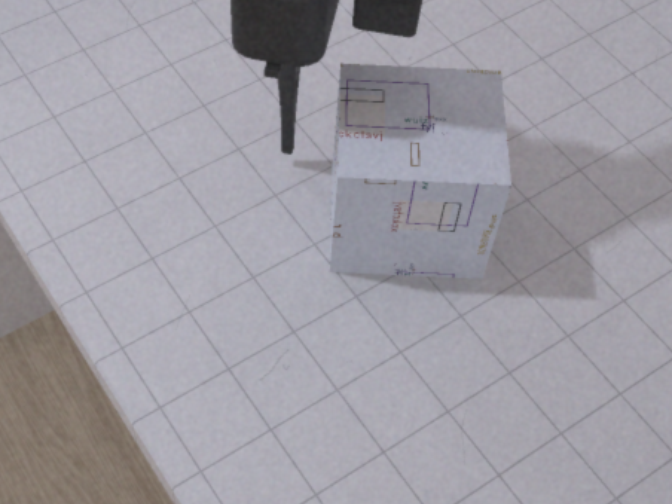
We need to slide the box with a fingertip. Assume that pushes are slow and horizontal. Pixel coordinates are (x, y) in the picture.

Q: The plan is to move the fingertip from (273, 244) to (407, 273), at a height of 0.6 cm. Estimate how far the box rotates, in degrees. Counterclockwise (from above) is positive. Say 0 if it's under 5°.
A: 37
